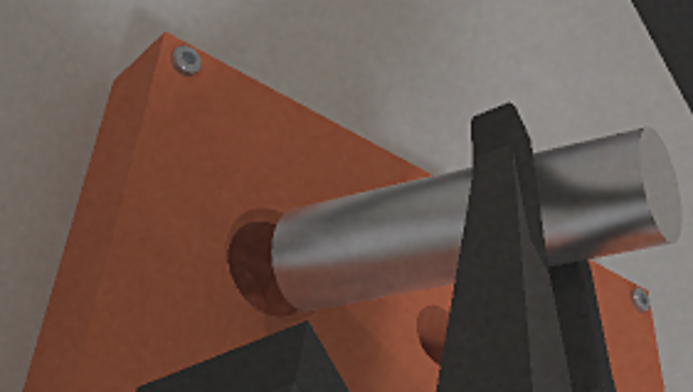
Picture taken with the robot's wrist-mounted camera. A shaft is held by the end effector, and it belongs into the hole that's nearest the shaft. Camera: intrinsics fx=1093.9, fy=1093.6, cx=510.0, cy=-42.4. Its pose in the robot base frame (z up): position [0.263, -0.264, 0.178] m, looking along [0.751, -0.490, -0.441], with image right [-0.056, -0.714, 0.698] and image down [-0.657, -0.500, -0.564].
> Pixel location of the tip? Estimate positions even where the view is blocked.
(303, 258)
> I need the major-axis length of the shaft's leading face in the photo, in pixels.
104
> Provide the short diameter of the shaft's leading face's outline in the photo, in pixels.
60
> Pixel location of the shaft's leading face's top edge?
(288, 210)
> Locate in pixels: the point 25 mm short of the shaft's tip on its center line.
(419, 234)
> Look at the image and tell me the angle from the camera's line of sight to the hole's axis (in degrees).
45.1
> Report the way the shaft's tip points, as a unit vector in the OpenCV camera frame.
[-0.89, 0.27, 0.36]
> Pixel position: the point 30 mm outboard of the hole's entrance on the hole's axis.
(377, 190)
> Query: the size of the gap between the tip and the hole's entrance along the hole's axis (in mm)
10.0
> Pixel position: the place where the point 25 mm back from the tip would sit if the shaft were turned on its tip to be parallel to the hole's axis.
(391, 195)
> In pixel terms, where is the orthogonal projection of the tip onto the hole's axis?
(309, 240)
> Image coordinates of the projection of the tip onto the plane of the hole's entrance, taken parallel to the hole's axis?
(271, 281)
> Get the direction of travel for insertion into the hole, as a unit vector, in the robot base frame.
[0.00, 0.00, -1.00]
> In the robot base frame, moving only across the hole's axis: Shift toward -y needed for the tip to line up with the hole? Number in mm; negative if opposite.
0.8
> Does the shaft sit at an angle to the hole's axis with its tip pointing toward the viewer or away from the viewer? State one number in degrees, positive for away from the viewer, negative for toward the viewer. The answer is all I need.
-5.8
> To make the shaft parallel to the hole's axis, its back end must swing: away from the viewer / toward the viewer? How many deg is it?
5.8° toward
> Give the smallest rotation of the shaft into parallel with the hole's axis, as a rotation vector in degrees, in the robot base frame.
[-19, 8, 0]
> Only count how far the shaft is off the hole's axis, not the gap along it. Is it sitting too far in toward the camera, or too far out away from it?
Too far in toward the camera
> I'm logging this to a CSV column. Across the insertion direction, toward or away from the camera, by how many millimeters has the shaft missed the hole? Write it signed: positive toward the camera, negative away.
3.9
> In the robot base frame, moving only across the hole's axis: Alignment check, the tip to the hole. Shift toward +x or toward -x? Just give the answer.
+x
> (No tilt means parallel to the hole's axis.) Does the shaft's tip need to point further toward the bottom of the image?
Yes
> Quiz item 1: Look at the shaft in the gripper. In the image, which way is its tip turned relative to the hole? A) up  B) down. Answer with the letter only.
A
